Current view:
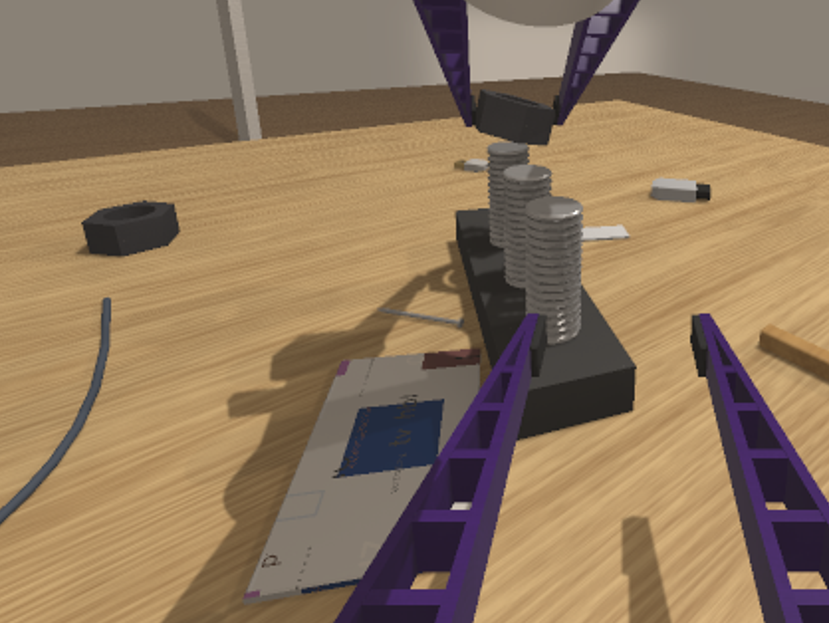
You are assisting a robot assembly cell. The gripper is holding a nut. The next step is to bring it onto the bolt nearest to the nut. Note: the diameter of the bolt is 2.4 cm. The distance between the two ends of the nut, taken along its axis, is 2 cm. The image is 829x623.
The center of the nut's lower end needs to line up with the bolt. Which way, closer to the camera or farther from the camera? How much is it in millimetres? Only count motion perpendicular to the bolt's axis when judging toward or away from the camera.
Hard to tell from this view: probably between 13 mm closer and 5 mm farther. A closer look or another angle would help.
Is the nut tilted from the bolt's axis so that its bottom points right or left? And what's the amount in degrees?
Left, 14°
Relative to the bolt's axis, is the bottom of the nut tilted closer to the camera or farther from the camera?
Closer
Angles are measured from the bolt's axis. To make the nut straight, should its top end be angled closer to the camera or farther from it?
It should be angled closer to the camera.
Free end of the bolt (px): (508, 146)
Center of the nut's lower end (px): (509, 135)
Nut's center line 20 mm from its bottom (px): (518, 100)
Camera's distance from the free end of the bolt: 30.9 cm
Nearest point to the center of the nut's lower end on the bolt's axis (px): (508, 135)
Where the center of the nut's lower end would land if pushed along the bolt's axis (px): (509, 146)
